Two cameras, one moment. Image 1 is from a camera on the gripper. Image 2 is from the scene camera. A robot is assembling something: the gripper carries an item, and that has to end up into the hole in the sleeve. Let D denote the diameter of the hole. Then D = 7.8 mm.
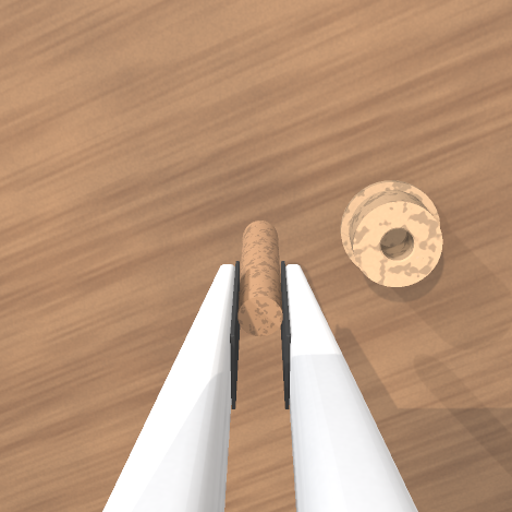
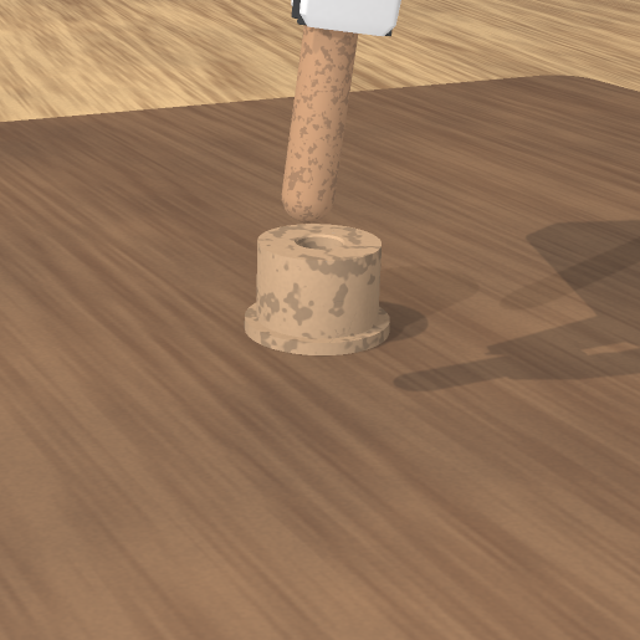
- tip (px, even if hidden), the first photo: [260, 231]
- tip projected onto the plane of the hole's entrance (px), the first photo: [262, 217]
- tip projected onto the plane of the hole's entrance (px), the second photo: [302, 306]
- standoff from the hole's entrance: 13 mm
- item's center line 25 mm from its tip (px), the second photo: [329, 45]
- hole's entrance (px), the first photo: [397, 245]
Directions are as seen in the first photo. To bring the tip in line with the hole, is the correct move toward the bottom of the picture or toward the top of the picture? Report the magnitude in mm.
down, 6 mm
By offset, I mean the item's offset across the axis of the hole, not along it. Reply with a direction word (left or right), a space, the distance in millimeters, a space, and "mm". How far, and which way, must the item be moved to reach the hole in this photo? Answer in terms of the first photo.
right 32 mm
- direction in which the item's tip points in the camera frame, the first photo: [0.00, -0.41, 0.91]
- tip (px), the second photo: [304, 221]
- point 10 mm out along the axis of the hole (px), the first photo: [403, 257]
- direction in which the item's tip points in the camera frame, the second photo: [-0.14, 0.94, 0.32]
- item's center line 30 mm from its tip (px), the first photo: [260, 292]
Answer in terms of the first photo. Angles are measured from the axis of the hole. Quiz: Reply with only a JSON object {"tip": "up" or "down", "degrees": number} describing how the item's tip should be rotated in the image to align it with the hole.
{"tip": "down", "degrees": 7}
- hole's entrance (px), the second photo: [319, 241]
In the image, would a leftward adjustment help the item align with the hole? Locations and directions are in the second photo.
No
